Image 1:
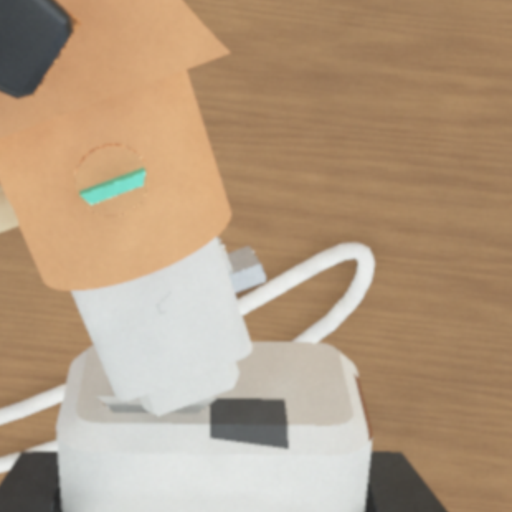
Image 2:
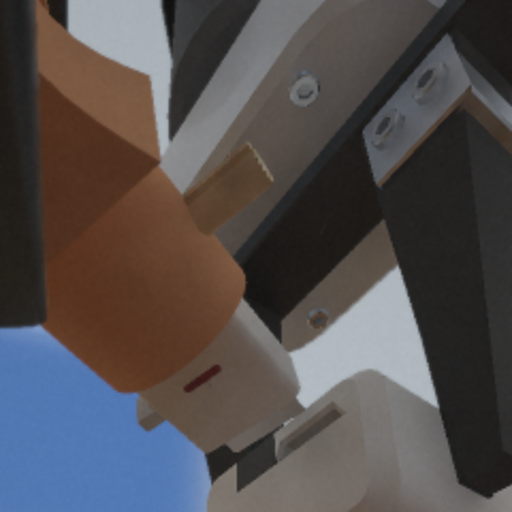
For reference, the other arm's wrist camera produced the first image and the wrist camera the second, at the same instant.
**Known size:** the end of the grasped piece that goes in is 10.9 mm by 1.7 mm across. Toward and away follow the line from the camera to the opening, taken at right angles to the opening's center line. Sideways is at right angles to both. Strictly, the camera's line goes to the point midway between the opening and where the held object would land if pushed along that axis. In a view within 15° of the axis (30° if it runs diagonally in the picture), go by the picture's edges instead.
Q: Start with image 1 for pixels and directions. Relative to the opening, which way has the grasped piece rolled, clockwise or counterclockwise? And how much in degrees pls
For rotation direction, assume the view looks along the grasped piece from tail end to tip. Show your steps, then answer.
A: Across its tip, its midline runs from [150, 414] to [237, 381]
Matched to the opening, that would run from [150, 409] to [239, 386]
So it's rolled about 12° counterclockwise
=> counterclockwise, 12 deg
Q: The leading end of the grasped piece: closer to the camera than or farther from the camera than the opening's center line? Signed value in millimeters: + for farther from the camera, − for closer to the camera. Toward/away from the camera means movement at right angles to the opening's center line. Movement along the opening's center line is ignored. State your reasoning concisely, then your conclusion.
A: Image 1: tip at [194, 398], opening at [156, 405]
Image 2: tip at [269, 428], opening at [306, 431]
Let g be the gap along the axis, d the offset away from image 1's camera, and s the offset to the right in image 1
s ≈ 4.1 mm
In image 1 it looks 0.7 mm out along the axis: 0.84 g + 0.55 d - 0.01 s = 0.7
In image 2 it looks 4.4 mm out along the axis: 0.84 g - 0.43 d + 0.34 s = 4.4
Solving: g = 2.4 mm, d = -2.3 mm
=> -2.3
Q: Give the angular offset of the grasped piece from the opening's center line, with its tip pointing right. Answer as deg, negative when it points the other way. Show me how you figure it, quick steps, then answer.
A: Tip at [194, 398]
30 mm back along its center line: [98, 141]
If it were straight, that would be at [196, 122]
The difference has a component of 98.1 px left
At about 10.92 px/mm, that's 98.1 / 10.92 = 9.0 mm
Its tail end leans asin(9.0 / 30) = 17° that way, so its tip points right
=> 17
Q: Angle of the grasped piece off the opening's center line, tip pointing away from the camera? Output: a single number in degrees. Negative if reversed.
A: 2
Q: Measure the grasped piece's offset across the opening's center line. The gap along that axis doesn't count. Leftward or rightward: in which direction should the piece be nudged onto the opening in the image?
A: Leftward
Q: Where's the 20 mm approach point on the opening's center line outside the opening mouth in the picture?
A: [153, 236]
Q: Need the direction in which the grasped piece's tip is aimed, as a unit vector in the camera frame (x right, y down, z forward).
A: [0.30, 0.82, 0.50]
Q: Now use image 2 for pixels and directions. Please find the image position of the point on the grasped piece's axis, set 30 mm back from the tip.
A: [105, 258]
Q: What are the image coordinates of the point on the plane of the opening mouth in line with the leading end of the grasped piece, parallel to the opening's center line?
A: [283, 435]
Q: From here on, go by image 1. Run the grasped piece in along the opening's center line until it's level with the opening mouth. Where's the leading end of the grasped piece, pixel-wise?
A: [194, 416]
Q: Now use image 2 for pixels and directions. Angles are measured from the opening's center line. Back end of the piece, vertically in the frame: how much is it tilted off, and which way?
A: 15°, up
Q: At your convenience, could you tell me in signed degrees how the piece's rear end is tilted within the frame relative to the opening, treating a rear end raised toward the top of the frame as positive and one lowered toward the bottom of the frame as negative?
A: +15°
